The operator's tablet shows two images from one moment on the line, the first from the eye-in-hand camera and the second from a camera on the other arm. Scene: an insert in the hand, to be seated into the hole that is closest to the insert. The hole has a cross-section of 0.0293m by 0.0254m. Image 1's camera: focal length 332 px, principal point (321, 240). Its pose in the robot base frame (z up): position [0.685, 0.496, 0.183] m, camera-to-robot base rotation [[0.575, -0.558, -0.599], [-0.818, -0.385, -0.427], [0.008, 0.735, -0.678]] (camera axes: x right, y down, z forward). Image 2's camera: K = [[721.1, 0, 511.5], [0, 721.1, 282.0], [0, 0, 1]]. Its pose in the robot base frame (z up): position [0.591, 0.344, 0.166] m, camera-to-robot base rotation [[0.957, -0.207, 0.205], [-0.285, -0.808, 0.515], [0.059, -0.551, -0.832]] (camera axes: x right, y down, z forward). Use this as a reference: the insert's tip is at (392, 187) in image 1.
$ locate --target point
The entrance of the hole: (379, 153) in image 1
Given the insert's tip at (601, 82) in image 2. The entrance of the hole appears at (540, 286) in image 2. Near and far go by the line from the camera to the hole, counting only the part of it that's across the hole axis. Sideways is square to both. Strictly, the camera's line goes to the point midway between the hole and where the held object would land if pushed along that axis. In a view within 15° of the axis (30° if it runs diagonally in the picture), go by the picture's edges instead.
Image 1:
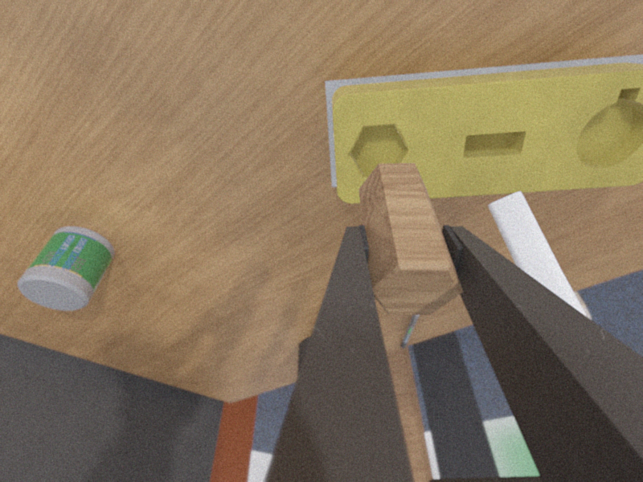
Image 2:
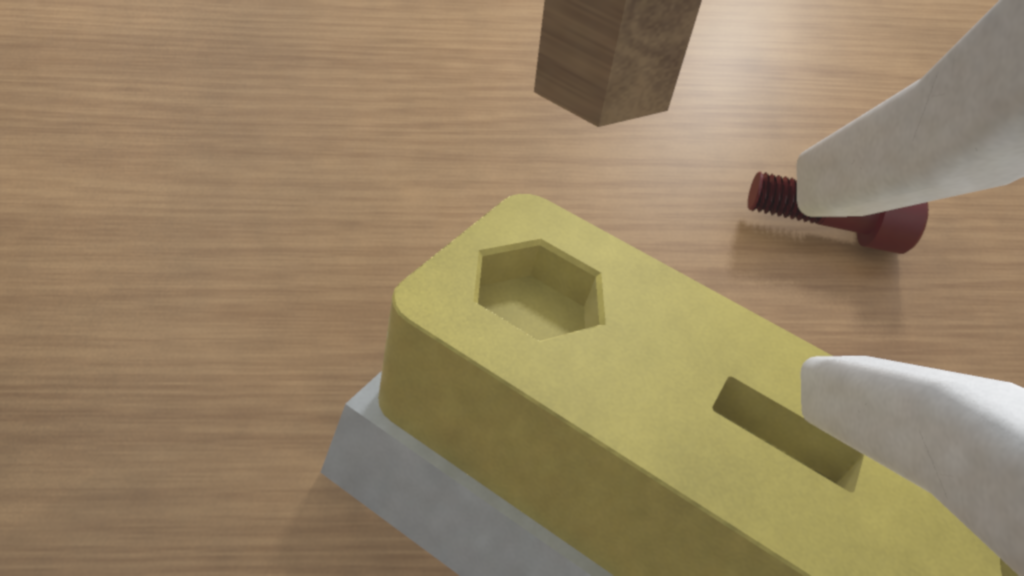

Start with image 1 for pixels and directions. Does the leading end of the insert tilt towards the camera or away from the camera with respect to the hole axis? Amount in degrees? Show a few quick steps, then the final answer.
If it were straight, the insert would be seen about 25° from end-on
It's seen about 37° from end-on
Its rear end leans 37 - 25 = 12° away from the camera, so its leading end points towards the camera
So: Towards, 12°

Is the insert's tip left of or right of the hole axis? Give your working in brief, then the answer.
Leading end at (392, 187), hole at (379, 153)
Gap along the axis ≈ 46.5 mm
Pushed straight in, it lands at (376, 151)
Its miss has a component of 1.8 px left
Scale that way ≈ 2.09 px/mm
Offset = 1.8 / 2.09 = 0.9 mm
So: Left

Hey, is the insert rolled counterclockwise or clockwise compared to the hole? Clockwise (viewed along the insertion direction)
Clockwise

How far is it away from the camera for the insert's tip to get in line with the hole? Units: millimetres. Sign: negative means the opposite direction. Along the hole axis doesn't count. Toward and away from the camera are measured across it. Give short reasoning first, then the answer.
Image 1: leading end at (392, 187), hole at (379, 153)
Image 2: leading end at (601, 82), hole at (540, 286)
Let g be the gap along the axis, d the offset away from image 1's camera, and s the offset to the right in image 1
s ≈ -0.9 mm
In image 1 it looks 13.5 mm out along the axis: 0.32 g + 0.95 d + 0.01 s = 13.5
In image 2 it looks 35.7 mm out along the axis: 0.75 g - 0.66 d + 0.06 s = 35.7
Solving: g = 46.4 mm, d = -1.4 mm
So: +1.4

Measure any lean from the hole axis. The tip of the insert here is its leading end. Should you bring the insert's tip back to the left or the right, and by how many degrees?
The left, 6°

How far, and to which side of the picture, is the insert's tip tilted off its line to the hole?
6° to the right
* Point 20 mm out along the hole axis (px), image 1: (385, 166)
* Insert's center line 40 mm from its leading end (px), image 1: (410, 268)
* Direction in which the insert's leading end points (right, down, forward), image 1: [0.02, -0.70, 0.72]
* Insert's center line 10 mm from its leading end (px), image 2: (612, 29)
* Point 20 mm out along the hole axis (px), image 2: (565, 211)
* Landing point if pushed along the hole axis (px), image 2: (537, 280)

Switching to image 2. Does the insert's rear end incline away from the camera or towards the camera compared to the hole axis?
Towards

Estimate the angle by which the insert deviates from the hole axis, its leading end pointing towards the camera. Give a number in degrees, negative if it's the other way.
-12
